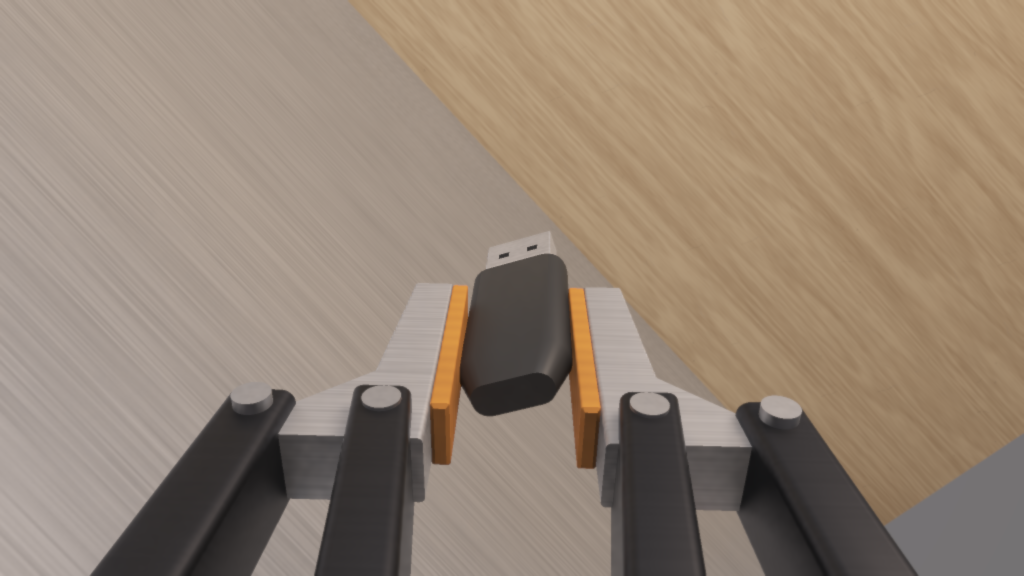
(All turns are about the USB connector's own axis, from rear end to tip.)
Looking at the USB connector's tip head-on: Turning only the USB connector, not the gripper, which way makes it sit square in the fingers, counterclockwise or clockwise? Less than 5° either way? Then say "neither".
counterclockwise
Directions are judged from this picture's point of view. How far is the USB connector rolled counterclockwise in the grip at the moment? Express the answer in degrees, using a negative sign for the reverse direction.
+19
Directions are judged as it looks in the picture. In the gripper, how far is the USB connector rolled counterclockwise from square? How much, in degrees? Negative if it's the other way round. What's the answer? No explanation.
+19
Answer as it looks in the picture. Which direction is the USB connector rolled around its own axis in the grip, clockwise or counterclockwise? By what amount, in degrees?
19° counterclockwise
